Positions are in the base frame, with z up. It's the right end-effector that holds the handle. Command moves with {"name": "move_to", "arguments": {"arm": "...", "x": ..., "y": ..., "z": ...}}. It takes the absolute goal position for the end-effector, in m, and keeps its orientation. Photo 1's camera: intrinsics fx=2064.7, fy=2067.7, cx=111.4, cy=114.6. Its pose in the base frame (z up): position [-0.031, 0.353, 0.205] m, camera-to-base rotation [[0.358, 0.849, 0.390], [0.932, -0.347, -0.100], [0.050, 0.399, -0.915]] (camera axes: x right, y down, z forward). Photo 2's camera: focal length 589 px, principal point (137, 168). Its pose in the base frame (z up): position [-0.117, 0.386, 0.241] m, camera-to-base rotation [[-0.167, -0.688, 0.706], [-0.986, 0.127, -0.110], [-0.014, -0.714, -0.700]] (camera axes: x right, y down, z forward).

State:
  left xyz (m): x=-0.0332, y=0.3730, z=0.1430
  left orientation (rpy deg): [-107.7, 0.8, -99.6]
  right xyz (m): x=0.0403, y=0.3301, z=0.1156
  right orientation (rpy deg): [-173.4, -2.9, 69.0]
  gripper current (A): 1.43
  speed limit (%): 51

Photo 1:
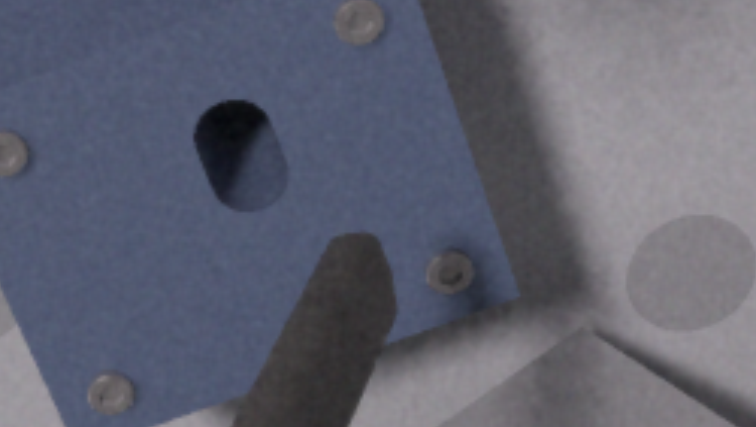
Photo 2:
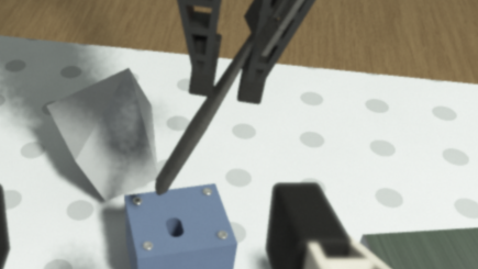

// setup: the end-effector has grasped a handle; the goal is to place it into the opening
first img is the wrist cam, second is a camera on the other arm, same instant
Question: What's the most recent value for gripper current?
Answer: 1.43 A
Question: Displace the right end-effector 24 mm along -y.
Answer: {"name": "move_to", "arguments": {"arm": "right", "x": 0.0403, "y": 0.3061, "z": 0.1156}}
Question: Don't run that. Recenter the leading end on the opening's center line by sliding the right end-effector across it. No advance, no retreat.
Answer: {"name": "move_to", "arguments": {"arm": "right", "x": 0.0397, "y": 0.3223, "z": 0.1156}}
